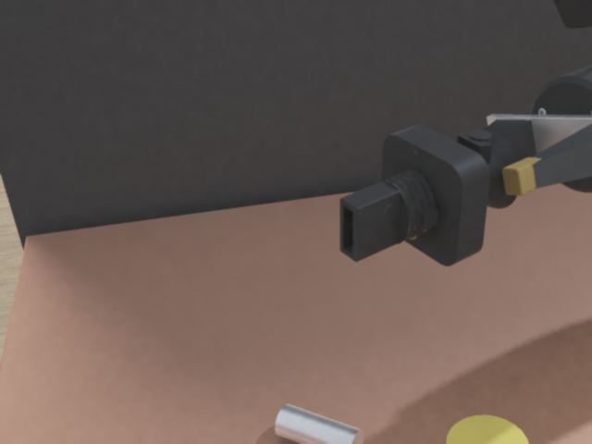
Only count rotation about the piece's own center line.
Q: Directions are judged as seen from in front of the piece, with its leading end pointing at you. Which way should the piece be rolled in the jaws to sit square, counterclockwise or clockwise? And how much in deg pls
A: 19.5 deg counterclockwise

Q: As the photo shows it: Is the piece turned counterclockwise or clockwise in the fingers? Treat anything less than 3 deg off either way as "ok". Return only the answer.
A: clockwise

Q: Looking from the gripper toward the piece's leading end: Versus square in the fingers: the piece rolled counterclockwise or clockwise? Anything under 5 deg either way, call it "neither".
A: counterclockwise
